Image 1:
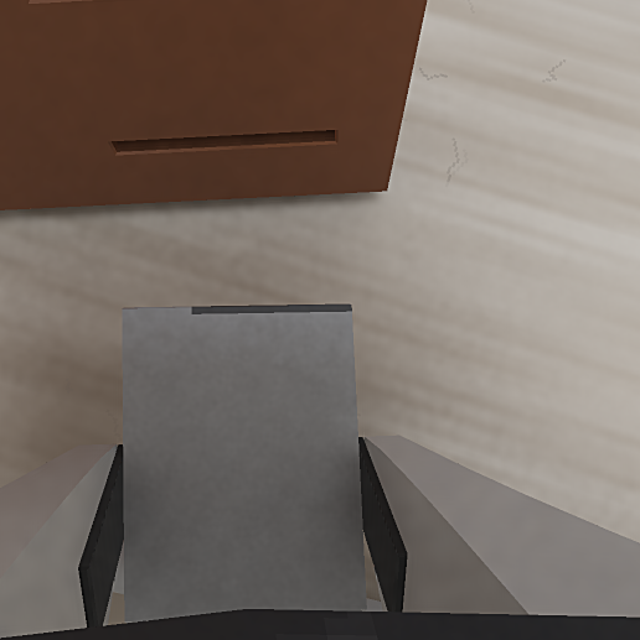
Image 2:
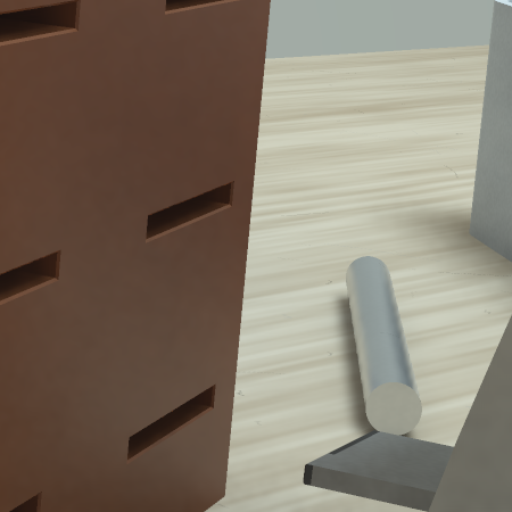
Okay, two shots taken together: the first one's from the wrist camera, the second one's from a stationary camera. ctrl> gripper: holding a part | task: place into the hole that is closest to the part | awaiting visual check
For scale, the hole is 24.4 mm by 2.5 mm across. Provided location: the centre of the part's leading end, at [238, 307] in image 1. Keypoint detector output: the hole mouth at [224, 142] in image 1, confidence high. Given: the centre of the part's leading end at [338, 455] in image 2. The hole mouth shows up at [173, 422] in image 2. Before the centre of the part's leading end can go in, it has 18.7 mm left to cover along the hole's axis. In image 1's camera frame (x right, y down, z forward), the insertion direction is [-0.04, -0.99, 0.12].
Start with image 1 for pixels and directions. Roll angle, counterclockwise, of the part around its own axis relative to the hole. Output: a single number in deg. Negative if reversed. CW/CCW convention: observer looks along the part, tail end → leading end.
-6.1
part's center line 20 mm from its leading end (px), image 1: [243, 496]
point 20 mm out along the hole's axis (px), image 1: [228, 320]
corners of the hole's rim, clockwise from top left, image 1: [110, 142], [335, 131], [335, 143], [116, 154]
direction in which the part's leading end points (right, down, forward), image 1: [-0.04, -0.99, 0.12]
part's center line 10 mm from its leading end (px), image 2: [430, 475]
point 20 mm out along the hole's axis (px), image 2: [347, 460]
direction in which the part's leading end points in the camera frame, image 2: [-0.89, -0.13, 0.44]
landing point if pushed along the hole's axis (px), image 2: [177, 419]
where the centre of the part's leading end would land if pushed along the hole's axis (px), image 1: [233, 142]
